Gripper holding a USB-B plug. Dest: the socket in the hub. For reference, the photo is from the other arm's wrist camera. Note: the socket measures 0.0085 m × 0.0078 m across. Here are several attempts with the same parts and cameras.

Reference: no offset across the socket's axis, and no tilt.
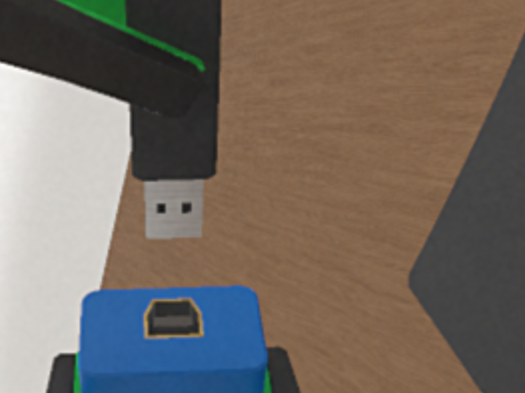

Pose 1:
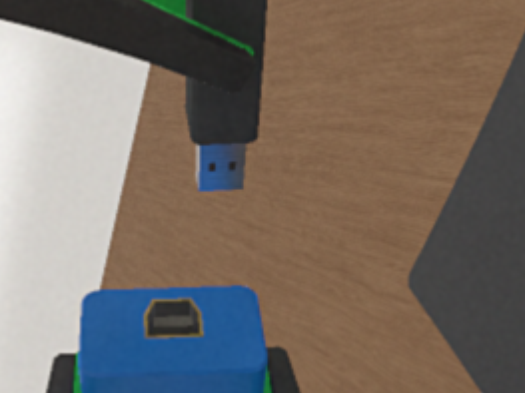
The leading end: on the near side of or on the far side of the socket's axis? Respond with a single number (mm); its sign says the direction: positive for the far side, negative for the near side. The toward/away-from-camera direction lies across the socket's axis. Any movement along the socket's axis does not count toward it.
25.8
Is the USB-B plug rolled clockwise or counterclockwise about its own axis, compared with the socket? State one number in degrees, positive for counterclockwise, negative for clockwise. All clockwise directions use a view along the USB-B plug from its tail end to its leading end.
2
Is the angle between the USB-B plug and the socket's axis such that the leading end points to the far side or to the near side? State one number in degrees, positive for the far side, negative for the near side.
3
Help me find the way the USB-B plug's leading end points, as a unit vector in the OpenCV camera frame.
[0.03, 0.73, 0.69]

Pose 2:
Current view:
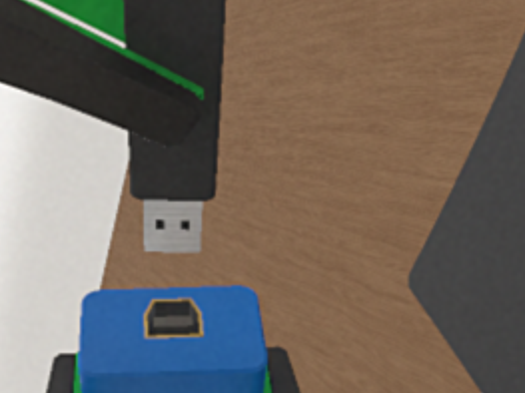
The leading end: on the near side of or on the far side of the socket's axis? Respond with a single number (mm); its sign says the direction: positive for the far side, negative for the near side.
-1.7
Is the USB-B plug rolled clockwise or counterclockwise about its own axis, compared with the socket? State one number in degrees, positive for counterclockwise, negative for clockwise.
-4
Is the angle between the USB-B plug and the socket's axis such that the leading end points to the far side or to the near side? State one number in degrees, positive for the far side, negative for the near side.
4
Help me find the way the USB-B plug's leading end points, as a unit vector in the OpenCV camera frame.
[0.02, 0.71, 0.71]

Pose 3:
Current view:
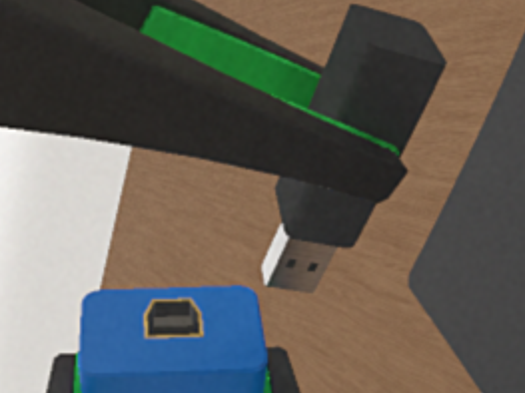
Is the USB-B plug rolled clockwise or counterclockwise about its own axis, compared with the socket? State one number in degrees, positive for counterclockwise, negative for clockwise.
0
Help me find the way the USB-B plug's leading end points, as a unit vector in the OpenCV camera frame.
[-0.23, 0.73, 0.65]

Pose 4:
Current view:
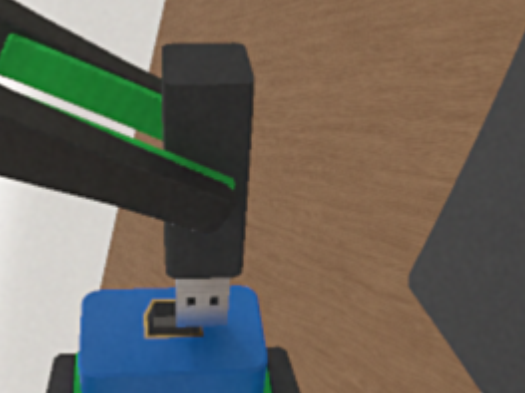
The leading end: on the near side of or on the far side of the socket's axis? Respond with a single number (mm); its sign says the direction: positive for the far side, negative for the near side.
-1.1
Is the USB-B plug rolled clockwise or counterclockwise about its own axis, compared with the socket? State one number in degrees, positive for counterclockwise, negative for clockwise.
0
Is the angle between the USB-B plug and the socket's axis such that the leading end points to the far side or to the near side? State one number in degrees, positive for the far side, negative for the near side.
-2
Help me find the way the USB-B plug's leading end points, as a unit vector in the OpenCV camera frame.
[0.02, 0.78, 0.62]

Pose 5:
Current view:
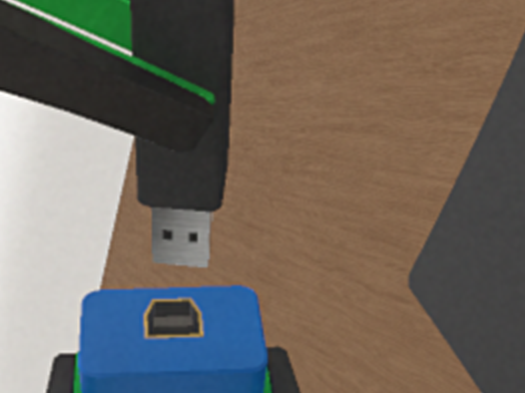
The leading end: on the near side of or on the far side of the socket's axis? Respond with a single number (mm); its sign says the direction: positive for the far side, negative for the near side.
-3.2
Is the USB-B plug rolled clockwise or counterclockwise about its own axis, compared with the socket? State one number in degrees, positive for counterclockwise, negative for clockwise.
-11
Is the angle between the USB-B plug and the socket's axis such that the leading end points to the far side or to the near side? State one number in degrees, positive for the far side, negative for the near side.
0
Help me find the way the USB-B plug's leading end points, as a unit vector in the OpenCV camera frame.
[0.03, 0.76, 0.65]

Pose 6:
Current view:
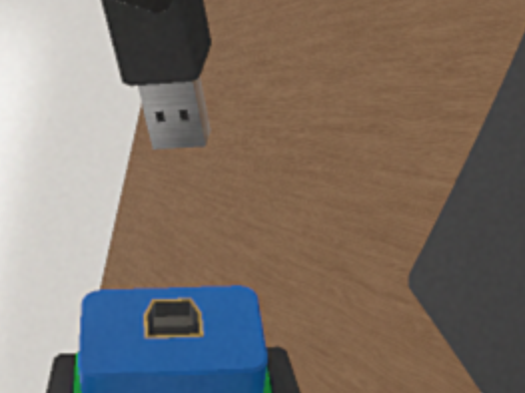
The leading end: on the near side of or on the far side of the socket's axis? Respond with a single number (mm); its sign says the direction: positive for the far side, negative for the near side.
9.1
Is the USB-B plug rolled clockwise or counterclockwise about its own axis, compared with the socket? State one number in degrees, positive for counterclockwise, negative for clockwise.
-14
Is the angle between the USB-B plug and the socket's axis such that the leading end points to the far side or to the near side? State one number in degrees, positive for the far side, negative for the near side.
-2
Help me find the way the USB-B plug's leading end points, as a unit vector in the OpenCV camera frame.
[0.21, 0.77, 0.60]

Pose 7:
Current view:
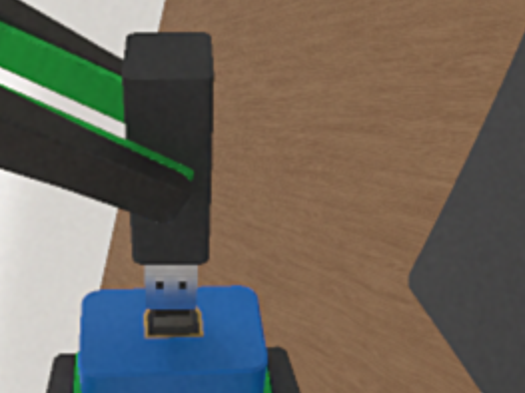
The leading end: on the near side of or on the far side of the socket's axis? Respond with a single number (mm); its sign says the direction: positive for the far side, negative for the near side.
1.3
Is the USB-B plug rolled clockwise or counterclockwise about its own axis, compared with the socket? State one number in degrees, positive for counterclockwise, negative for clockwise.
-3
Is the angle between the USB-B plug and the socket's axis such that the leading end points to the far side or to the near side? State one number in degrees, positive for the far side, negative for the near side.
2
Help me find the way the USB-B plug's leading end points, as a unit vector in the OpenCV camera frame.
[0.03, 0.73, 0.68]
